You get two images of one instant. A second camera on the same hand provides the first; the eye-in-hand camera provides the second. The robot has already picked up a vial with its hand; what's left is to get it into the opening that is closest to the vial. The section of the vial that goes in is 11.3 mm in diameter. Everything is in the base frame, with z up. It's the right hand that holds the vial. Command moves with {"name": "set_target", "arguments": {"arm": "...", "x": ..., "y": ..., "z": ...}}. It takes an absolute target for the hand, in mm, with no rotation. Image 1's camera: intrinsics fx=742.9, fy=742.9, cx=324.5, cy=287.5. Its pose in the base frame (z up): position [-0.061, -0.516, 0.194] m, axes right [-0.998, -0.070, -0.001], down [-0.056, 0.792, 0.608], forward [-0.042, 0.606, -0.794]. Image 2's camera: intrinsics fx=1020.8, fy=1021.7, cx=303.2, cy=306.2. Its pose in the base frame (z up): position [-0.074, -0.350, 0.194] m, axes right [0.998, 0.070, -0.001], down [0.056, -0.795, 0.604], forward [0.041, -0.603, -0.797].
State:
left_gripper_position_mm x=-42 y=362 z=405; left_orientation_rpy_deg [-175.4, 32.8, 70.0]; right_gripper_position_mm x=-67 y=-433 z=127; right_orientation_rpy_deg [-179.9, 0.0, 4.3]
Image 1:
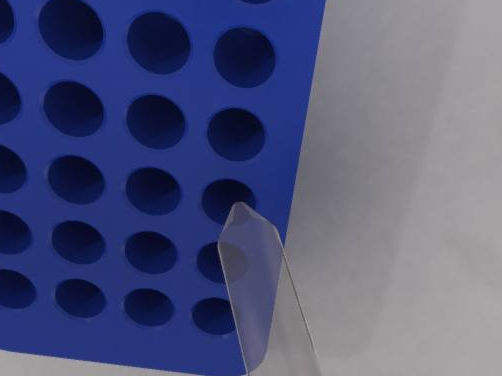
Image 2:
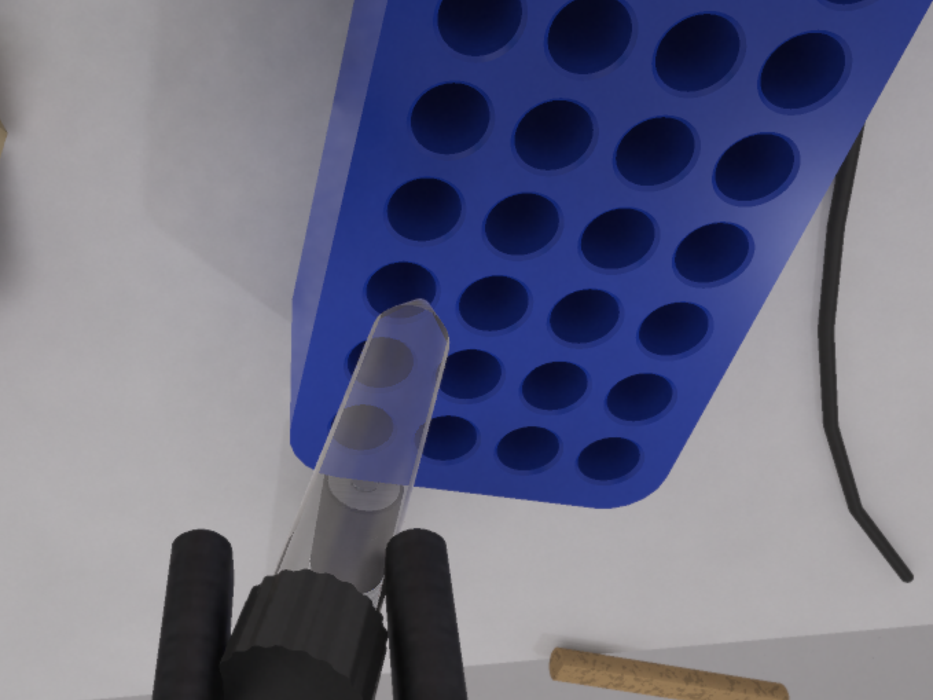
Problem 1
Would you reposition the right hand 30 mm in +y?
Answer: {"name": "set_target", "arguments": {"arm": "right", "x": -67, "y": -403, "z": 127}}

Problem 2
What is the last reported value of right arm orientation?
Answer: [-179.9, 0.0, 4.3]

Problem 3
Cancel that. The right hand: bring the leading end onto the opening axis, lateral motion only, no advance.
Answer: {"name": "set_target", "arguments": {"arm": "right", "x": -64, "y": -434, "z": 127}}
